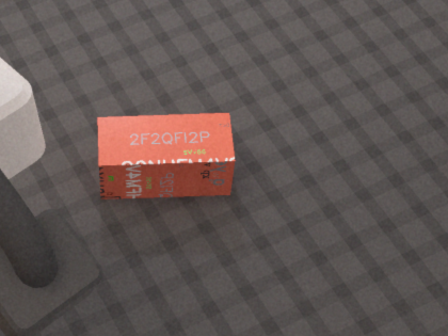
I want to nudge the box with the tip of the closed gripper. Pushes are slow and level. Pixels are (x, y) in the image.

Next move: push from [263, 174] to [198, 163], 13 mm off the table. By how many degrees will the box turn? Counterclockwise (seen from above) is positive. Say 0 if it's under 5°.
0
